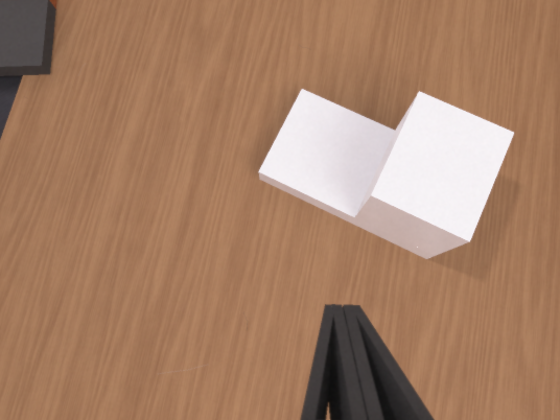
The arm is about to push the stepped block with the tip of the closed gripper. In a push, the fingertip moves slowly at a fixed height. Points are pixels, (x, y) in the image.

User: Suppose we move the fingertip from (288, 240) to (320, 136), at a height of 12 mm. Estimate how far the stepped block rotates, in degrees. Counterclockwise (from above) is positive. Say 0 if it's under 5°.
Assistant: -35

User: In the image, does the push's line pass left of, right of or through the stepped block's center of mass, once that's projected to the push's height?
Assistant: Left of it

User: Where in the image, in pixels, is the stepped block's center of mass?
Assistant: (398, 175)

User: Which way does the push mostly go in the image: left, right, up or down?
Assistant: up
